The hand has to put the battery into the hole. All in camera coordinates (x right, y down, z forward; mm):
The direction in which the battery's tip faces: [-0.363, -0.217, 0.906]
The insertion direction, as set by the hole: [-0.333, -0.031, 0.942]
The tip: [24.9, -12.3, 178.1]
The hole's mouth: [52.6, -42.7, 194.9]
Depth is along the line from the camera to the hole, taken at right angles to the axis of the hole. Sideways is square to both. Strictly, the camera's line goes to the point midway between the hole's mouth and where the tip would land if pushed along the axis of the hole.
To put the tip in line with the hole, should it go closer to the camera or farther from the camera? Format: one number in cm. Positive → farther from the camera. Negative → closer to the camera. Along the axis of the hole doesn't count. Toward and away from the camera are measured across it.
3.76
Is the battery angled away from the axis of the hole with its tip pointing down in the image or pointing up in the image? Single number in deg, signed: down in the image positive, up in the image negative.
-11.0
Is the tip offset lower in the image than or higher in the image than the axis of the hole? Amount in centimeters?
Lower, 2.24 cm
